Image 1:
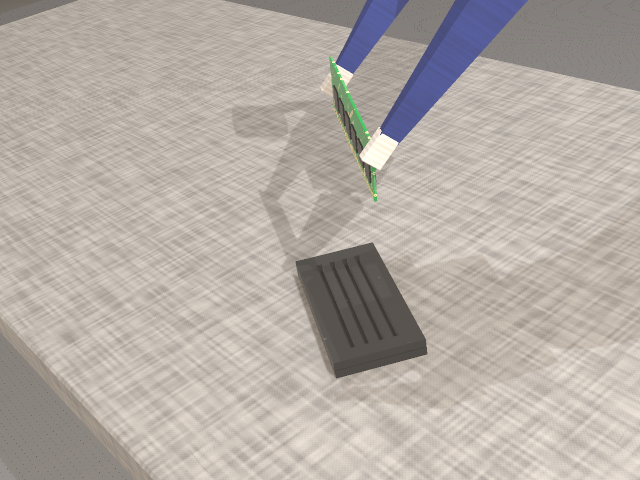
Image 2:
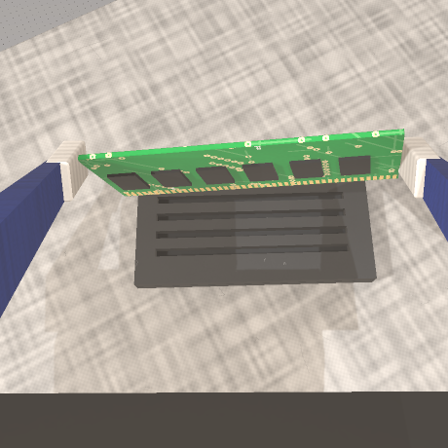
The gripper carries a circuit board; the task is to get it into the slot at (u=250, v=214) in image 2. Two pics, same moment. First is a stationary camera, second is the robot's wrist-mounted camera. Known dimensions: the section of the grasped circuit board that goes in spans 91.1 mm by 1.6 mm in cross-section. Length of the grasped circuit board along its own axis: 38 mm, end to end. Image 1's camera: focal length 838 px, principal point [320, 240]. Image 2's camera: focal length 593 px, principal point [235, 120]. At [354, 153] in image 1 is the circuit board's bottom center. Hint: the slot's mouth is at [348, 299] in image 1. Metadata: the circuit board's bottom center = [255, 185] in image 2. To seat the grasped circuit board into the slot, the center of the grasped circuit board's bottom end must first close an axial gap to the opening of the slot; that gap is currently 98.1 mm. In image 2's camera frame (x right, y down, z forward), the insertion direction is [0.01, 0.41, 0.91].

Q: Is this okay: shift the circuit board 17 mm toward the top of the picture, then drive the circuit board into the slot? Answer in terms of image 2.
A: No. Swing the circuit board's tail end 11 degrees to the right, pivoting on its bottom. Then make that move, and guide it straight in.
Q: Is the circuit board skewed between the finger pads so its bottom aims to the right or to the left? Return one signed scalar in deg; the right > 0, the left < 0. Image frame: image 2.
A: 11
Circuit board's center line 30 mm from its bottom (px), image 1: [350, 109]
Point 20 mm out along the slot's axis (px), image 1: [344, 273]
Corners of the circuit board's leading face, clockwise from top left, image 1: [335, 113], [338, 113], [376, 198], [373, 199]
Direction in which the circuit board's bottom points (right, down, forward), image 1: [0.10, 0.74, 0.67]
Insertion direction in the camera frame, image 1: [0.15, 0.84, 0.52]
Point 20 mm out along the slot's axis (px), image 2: [251, 203]
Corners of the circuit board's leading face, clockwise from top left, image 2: [131, 191], [390, 174], [390, 179], [131, 196]
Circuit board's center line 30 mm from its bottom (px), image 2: [237, 154]
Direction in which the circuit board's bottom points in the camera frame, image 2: [0.20, 0.39, 0.90]
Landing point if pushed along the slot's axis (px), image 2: [252, 249]
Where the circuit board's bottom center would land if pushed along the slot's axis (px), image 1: [374, 292]
